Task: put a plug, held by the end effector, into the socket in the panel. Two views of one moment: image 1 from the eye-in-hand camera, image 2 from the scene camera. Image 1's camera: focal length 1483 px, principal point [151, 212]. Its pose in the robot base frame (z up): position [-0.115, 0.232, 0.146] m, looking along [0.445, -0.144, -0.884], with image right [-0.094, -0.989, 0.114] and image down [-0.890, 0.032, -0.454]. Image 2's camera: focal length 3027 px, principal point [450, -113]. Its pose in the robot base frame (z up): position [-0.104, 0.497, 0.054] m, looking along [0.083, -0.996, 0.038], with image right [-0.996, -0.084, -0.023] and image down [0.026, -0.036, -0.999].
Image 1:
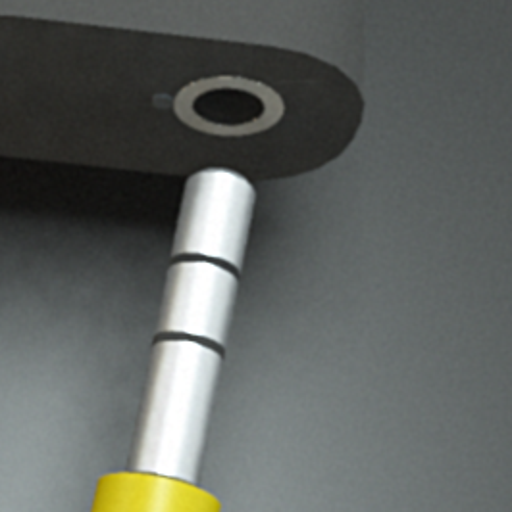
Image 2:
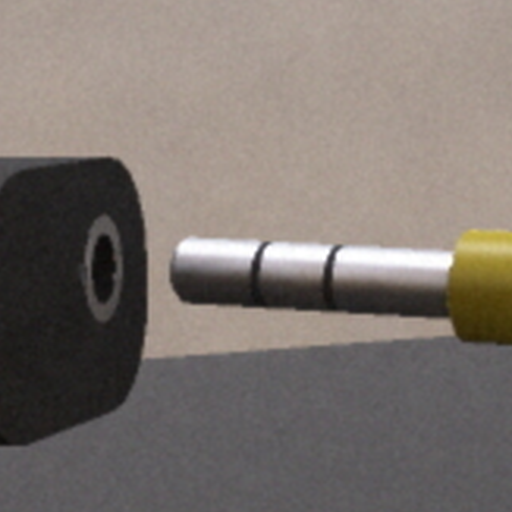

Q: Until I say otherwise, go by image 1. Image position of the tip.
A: [222, 180]
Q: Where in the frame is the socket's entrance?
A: [228, 106]
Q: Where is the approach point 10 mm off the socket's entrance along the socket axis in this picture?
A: [224, 200]
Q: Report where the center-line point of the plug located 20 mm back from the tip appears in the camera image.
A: [181, 382]
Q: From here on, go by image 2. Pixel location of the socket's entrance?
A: [103, 268]
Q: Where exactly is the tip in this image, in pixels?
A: [179, 270]
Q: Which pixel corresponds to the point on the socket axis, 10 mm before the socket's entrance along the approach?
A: [200, 268]
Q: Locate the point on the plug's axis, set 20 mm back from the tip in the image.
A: [369, 280]
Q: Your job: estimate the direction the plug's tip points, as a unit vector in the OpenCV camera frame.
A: [-0.93, 0.00, 0.36]
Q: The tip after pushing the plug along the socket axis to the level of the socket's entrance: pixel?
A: [102, 270]
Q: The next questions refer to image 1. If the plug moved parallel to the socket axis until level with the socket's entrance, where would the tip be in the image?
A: [225, 107]
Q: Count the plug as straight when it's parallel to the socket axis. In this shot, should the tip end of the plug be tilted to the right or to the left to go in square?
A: It should be tilted to the left.
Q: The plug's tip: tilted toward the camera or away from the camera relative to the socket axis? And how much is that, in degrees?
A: 1° toward
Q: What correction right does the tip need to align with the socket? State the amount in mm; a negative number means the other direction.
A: +0.2
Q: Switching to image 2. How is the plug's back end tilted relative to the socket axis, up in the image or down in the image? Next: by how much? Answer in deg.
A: 3° down
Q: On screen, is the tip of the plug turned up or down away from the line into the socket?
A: up
